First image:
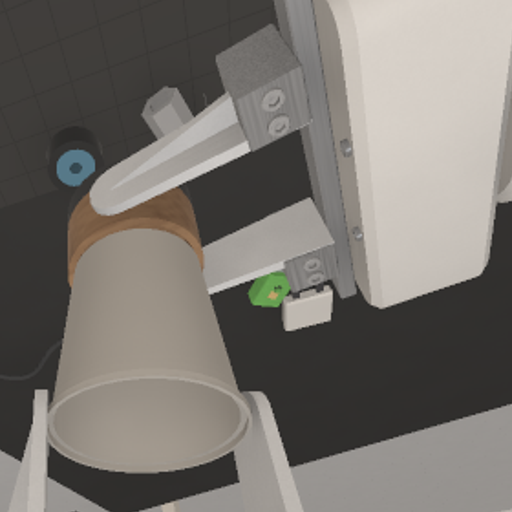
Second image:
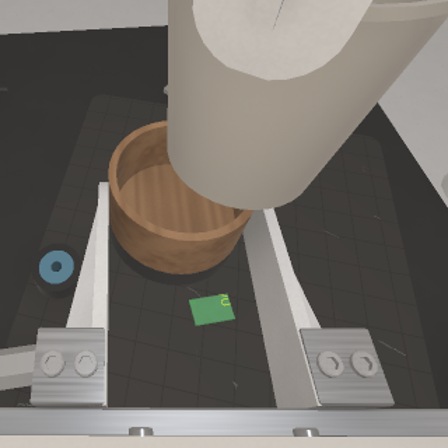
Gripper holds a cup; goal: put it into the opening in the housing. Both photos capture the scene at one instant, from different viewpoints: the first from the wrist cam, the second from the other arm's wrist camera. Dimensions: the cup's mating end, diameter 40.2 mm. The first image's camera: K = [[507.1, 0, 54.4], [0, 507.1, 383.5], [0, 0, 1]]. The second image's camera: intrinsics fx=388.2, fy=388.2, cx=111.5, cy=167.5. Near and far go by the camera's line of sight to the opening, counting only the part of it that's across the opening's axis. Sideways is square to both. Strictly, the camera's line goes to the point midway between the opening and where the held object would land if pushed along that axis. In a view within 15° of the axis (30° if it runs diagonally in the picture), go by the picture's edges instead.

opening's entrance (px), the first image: x=135, y=273
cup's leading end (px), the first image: x=136, y=278
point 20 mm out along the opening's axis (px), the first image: x=139, y=314
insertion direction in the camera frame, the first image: [0.01, -0.82, 0.57]
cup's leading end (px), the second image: x=238, y=151
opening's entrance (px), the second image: x=183, y=173
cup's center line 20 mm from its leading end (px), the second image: x=257, y=96
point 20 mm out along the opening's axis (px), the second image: x=193, y=130
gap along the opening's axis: 16.1 mm
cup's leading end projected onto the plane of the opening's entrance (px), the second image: x=225, y=184
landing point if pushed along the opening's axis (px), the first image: x=132, y=244

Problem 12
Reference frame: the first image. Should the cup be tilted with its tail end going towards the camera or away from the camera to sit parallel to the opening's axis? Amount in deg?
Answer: towards, 1°

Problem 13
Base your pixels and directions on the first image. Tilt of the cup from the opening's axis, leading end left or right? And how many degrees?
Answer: right, 2°

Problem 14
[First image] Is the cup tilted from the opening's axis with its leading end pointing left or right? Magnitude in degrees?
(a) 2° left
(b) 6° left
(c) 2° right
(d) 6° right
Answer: c

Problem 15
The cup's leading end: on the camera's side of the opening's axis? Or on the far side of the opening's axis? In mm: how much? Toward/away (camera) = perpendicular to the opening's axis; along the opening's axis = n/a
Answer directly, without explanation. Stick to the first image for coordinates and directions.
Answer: camera's side, 13.5 mm

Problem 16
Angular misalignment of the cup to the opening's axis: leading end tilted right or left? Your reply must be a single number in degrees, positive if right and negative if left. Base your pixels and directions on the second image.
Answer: 1
